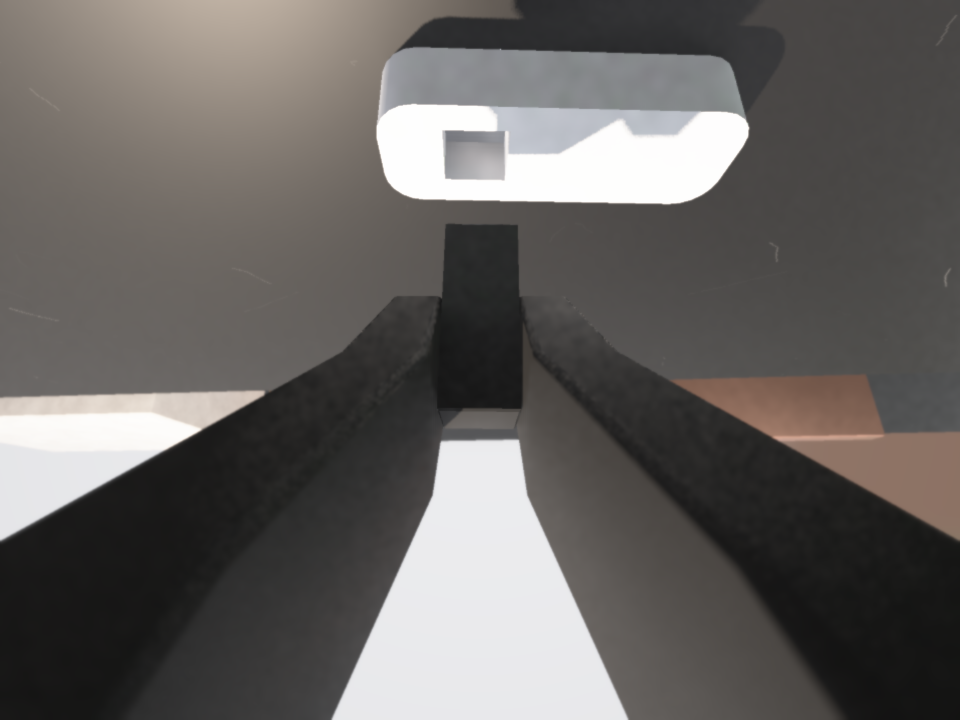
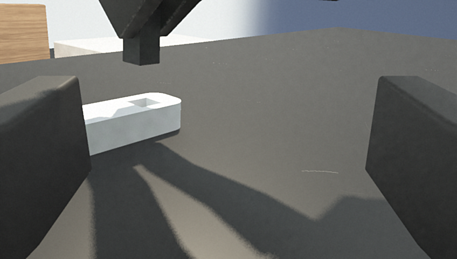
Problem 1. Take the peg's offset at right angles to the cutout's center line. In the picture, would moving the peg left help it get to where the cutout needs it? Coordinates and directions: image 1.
Yes
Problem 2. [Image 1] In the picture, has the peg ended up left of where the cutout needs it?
No
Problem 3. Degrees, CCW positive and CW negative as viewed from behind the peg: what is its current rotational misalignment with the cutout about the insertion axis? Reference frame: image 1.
2°
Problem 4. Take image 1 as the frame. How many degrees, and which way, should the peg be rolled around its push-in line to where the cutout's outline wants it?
2° clockwise.
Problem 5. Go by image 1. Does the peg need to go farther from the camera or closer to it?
Closer to the camera, by 0.7 mm.
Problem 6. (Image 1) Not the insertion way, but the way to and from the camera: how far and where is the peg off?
0.7 mm too far from the camera
